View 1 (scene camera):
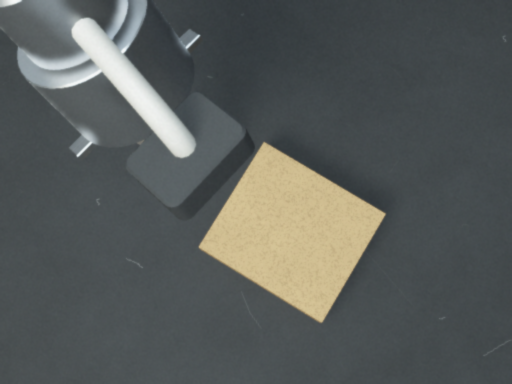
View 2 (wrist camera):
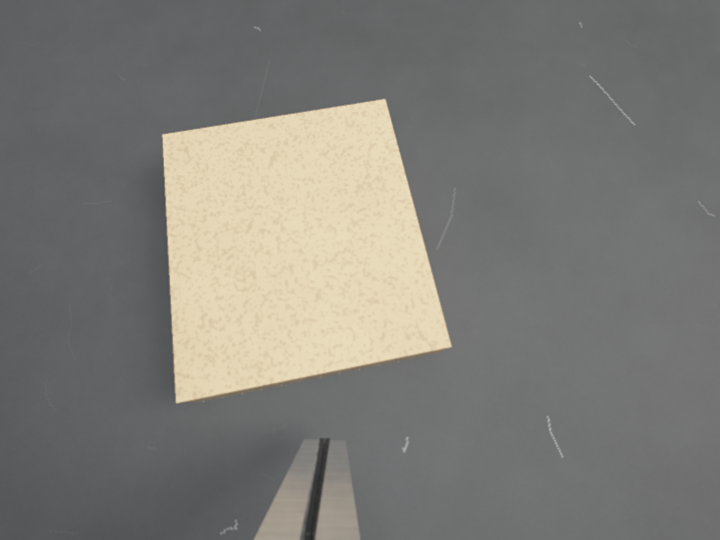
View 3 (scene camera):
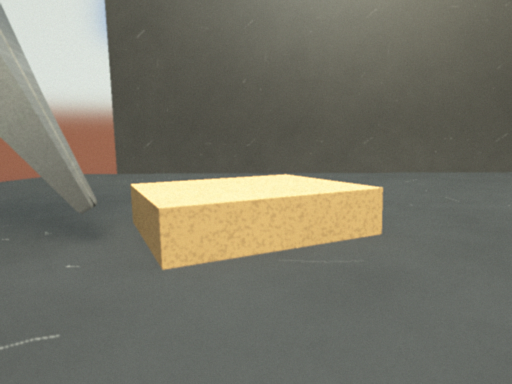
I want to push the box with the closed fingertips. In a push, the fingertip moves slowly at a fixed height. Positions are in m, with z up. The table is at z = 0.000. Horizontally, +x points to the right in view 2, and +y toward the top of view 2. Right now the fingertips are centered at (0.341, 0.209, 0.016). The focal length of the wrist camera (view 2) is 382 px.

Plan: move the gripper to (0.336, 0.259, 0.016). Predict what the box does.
It slides along with almost no turn.

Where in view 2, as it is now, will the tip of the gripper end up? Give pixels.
(312, 291)
